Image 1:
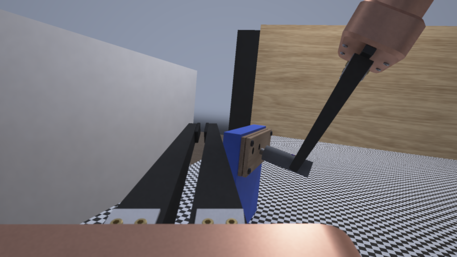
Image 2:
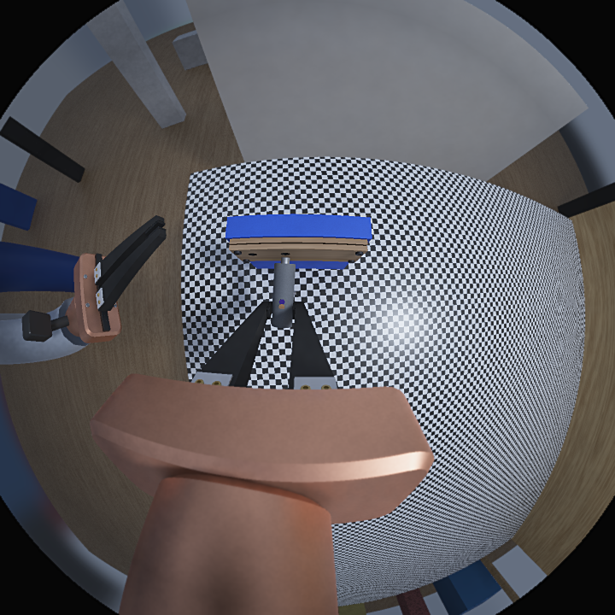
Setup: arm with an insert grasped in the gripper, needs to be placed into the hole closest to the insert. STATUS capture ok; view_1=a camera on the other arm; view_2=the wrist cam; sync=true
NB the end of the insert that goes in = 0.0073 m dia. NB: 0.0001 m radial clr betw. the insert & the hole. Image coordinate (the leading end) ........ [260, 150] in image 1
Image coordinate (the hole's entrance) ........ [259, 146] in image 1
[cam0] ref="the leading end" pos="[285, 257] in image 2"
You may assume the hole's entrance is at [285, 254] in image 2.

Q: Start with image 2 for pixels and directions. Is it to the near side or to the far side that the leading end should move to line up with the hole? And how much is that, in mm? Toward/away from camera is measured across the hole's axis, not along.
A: 4.4 mm to the near side
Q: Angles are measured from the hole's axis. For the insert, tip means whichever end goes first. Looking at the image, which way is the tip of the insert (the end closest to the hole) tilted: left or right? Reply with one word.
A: right
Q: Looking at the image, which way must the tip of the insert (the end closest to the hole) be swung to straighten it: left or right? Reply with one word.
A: left
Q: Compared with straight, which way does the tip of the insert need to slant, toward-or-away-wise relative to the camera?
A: Away from the camera
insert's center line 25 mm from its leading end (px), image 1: [281, 158]
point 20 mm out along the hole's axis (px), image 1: [276, 149]
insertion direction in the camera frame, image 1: [-0.93, -0.13, 0.34]
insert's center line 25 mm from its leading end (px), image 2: [283, 287]
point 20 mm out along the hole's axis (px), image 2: [284, 278]
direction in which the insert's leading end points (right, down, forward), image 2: [0.07, -0.98, -0.16]
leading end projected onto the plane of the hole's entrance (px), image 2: [285, 255]
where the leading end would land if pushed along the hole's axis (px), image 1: [258, 150]
